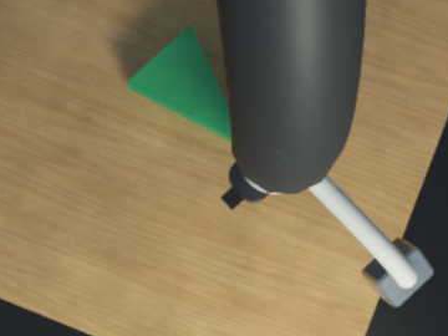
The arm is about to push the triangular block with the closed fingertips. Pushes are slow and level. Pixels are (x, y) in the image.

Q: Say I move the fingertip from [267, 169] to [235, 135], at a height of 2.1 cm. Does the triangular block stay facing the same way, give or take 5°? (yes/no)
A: yes
